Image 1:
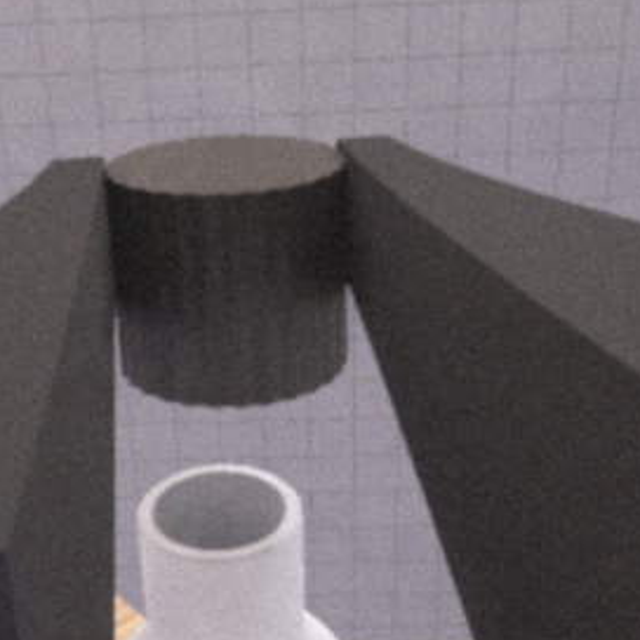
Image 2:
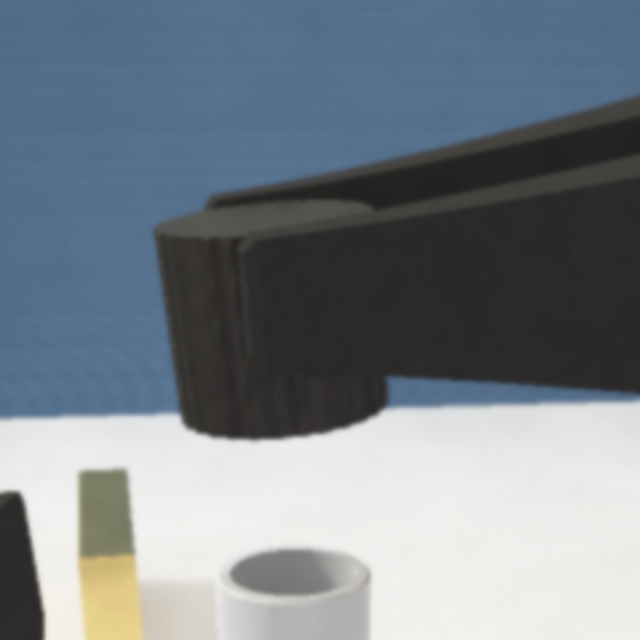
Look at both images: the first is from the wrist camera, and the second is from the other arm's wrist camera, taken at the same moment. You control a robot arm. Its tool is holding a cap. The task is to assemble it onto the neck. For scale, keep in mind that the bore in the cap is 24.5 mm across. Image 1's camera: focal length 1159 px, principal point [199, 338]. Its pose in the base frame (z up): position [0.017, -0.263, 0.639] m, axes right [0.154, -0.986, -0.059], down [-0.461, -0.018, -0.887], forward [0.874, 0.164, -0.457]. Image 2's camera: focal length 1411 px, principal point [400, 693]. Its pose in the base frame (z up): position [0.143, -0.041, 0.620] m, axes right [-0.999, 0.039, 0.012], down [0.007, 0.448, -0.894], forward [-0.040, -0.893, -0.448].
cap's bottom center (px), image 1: [233, 358]
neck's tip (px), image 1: [218, 509]
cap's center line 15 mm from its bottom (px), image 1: [228, 251]
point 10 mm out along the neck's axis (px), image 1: [215, 449]
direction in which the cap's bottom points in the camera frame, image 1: [0.05, 0.92, 0.38]
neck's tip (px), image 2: [293, 571]
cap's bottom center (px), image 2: [285, 409]
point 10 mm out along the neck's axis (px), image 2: [292, 508]
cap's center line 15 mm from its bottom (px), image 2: [273, 304]
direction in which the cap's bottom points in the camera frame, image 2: [0.07, 0.89, 0.45]
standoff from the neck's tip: 24 mm
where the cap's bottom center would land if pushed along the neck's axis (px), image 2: [289, 564]
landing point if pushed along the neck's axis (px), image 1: [241, 506]

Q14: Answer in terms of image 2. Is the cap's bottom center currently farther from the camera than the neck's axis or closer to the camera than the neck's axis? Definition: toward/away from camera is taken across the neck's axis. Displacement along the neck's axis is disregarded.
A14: farther

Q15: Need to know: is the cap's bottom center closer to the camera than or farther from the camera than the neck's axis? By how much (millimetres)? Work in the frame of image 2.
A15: 3 mm farther

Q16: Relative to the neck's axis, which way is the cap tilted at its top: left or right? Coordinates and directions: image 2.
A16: left

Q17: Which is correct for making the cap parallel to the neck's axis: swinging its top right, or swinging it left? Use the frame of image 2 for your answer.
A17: right
